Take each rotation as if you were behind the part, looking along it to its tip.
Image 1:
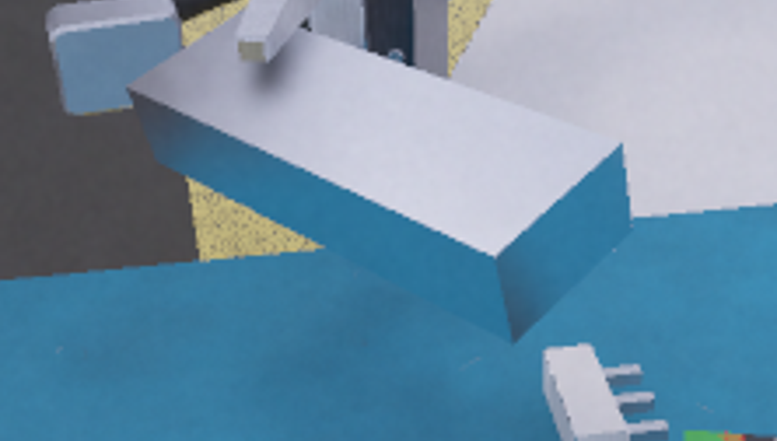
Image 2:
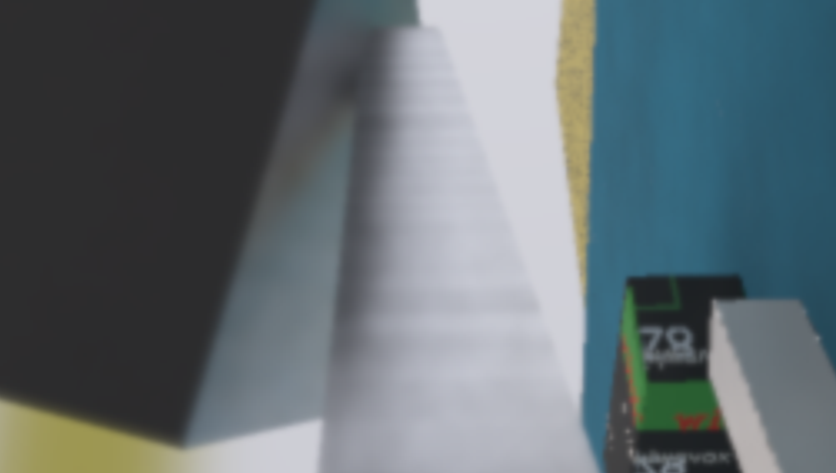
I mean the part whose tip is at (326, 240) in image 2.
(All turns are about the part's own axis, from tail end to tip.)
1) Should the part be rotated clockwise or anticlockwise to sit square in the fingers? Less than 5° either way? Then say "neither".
Anticlockwise

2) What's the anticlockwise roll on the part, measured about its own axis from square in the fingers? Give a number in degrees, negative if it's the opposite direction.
-14
